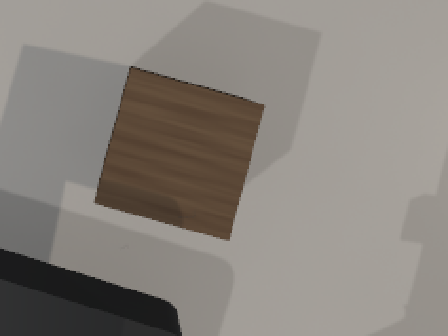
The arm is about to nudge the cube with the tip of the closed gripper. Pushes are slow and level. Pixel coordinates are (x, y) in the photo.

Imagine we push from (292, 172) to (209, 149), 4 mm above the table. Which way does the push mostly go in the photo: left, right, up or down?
left

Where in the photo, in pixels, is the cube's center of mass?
(175, 145)

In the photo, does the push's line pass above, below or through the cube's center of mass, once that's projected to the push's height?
Through it

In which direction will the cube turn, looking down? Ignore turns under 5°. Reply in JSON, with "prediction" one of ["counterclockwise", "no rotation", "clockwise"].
{"prediction": "no rotation"}
